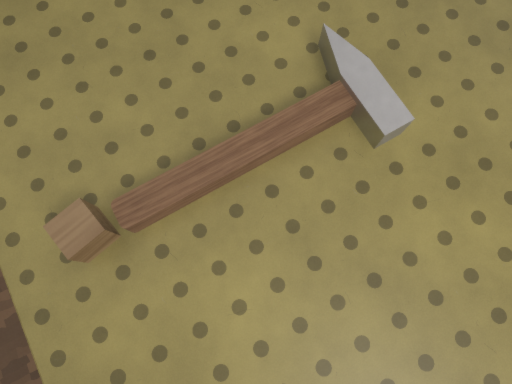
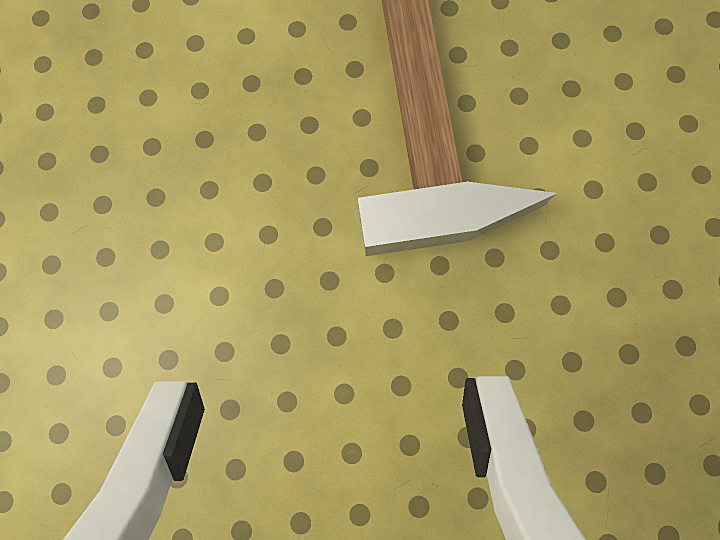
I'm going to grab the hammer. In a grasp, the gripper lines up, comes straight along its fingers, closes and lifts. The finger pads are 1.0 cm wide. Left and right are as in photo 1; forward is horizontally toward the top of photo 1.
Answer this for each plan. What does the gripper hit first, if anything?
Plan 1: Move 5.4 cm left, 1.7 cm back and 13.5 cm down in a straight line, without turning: Nothing
